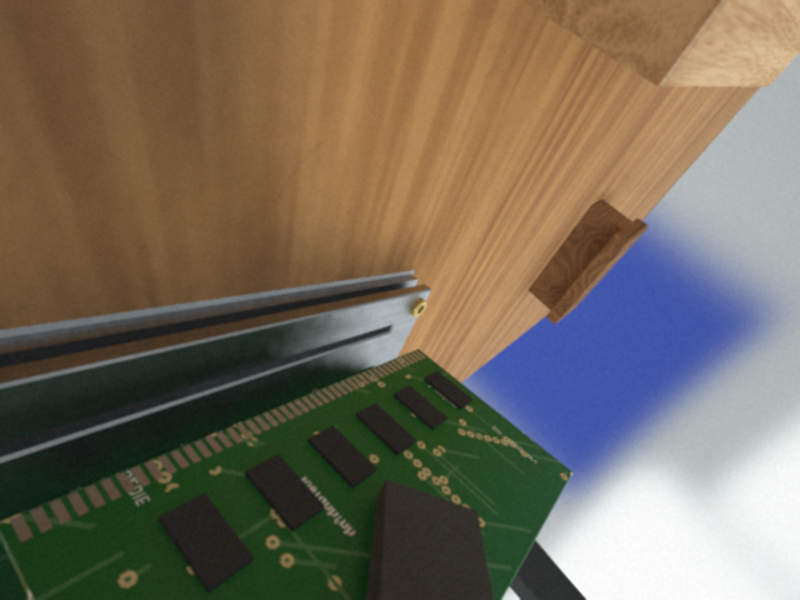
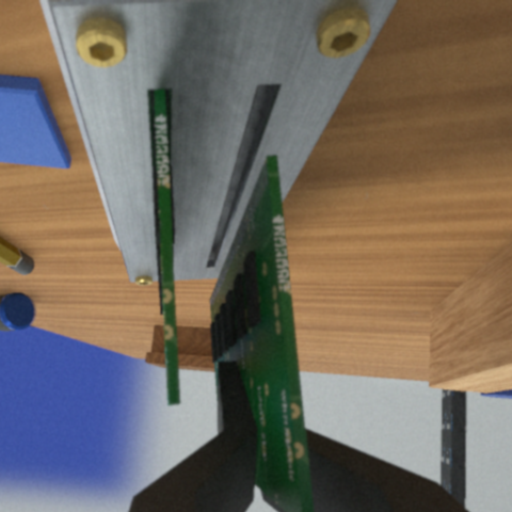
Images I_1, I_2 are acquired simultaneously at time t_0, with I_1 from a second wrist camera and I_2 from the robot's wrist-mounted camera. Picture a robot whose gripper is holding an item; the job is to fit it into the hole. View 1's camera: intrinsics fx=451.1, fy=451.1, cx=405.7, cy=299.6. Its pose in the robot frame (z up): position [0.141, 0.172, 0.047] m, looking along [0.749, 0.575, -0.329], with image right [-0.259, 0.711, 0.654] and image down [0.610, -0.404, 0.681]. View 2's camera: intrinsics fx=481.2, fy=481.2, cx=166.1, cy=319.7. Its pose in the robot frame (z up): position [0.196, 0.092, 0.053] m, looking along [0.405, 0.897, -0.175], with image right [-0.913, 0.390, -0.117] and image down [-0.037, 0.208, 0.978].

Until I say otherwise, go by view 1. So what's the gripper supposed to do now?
It's lined up and straight, so guide it straight in.
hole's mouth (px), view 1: (263, 369)
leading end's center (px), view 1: (294, 401)
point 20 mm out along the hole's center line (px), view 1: (323, 431)
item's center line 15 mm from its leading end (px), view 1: (342, 450)
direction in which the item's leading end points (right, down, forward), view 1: [-0.73, -0.55, 0.40]
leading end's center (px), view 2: (229, 255)
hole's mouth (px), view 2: (228, 213)
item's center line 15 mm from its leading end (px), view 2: (234, 315)
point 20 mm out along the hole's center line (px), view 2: (233, 292)
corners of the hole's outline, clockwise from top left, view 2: (258, 92), (276, 91), (214, 267), (206, 267)
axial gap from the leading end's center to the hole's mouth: 10.6 mm
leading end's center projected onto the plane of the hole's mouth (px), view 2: (226, 214)
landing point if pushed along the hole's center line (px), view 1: (263, 370)
